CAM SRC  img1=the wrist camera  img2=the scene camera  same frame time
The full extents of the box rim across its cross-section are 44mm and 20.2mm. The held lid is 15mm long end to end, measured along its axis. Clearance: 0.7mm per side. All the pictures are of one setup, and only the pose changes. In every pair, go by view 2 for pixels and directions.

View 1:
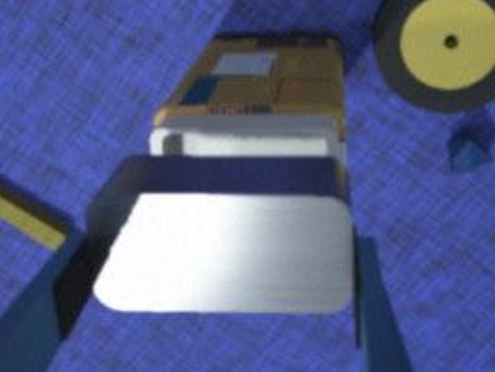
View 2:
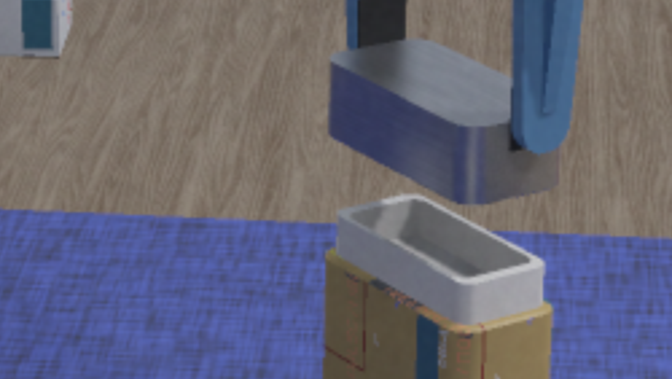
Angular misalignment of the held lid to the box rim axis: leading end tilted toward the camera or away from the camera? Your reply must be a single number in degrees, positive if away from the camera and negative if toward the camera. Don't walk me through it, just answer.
0

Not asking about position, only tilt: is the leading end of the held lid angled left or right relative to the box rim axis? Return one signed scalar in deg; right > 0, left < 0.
0

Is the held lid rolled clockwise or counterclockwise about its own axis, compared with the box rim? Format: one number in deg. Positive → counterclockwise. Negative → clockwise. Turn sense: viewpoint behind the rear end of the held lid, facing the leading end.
0

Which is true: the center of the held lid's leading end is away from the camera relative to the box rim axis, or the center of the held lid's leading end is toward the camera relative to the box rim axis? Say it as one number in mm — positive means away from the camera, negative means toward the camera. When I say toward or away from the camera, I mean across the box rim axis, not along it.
0.0

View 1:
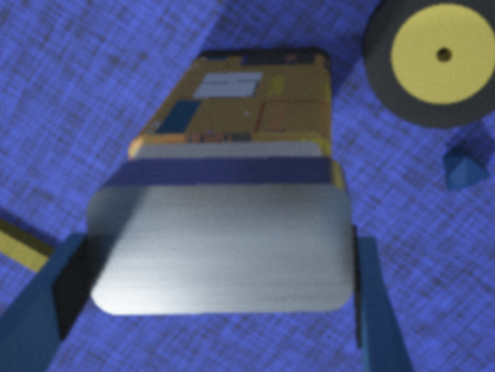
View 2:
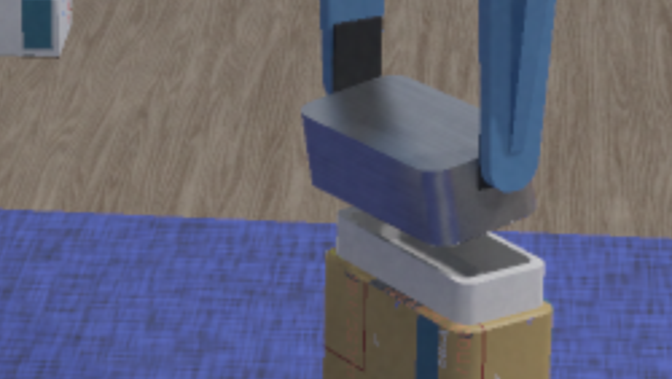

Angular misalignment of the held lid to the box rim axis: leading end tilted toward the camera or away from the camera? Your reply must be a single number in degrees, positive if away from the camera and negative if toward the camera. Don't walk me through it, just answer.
+3

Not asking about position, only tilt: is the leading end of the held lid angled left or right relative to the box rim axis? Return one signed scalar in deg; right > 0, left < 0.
+9

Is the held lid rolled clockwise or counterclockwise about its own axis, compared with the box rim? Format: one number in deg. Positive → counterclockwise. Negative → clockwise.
-1

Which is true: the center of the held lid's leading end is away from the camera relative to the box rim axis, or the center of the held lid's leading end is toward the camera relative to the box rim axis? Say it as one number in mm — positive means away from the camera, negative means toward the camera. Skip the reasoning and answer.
+1.3

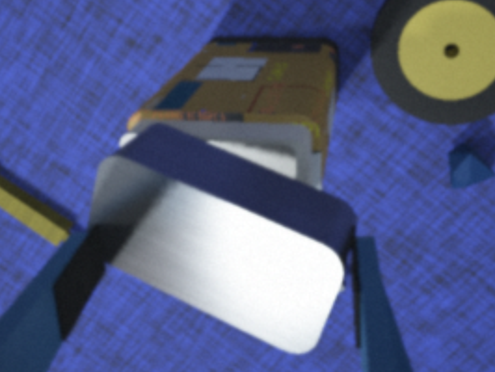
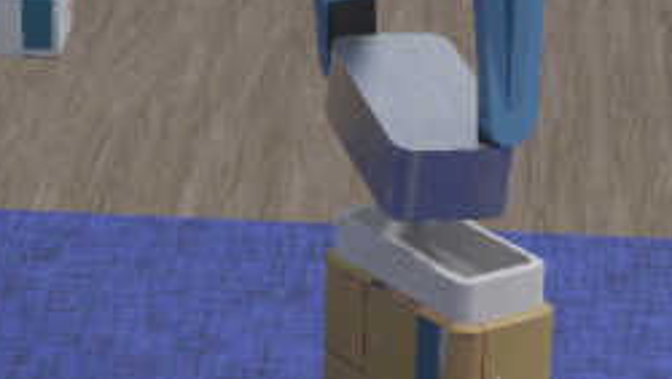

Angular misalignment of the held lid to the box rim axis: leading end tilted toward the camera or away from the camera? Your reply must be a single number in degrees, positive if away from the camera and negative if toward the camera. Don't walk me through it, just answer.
+7

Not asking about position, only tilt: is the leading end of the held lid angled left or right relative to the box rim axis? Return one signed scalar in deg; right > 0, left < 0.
-5

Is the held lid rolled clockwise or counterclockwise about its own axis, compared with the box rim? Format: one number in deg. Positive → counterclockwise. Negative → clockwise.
-18

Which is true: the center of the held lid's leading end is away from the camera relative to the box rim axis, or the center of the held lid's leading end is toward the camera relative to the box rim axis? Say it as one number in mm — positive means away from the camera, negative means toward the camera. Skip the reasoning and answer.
+6.8

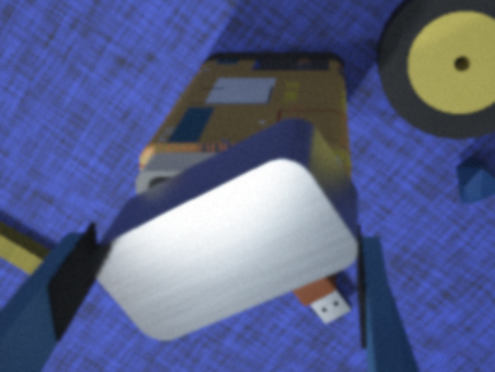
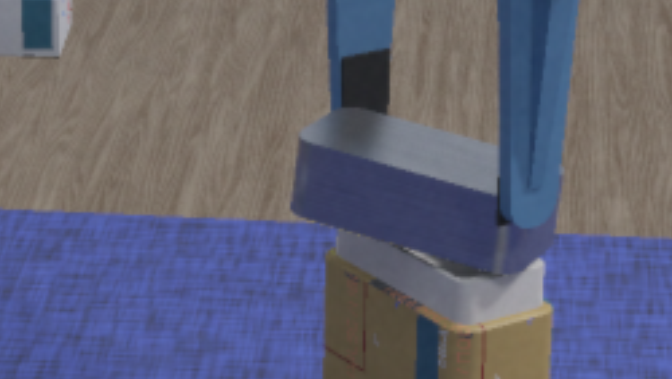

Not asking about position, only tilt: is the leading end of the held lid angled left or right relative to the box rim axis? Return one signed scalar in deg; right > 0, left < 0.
-6

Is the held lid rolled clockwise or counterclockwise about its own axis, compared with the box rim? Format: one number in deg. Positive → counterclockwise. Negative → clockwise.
+30

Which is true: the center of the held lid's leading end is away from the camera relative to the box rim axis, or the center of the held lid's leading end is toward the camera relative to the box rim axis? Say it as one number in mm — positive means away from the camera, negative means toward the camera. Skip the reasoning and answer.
-2.4
